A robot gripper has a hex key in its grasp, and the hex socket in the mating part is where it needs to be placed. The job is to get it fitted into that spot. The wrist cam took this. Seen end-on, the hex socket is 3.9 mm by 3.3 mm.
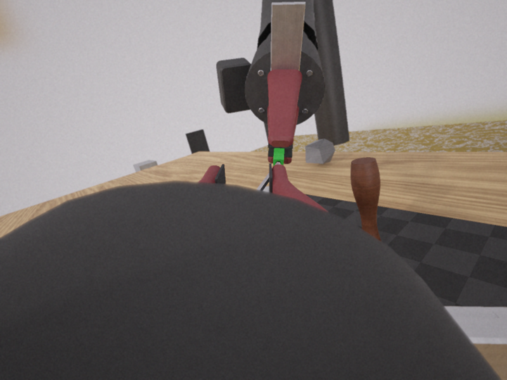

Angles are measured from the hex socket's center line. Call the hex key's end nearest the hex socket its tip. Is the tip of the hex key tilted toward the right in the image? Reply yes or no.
yes
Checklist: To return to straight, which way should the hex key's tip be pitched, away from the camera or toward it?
The tip should be pitched 18° toward the camera.
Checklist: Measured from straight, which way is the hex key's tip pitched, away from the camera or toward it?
The tip is pitched 18° away from the camera.
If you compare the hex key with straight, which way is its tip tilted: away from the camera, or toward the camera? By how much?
Away from the camera, 18 degrees
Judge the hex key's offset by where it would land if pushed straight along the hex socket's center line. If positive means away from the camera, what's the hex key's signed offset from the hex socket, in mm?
-6.1 mm
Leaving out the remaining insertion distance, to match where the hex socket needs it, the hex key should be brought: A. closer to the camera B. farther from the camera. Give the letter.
B
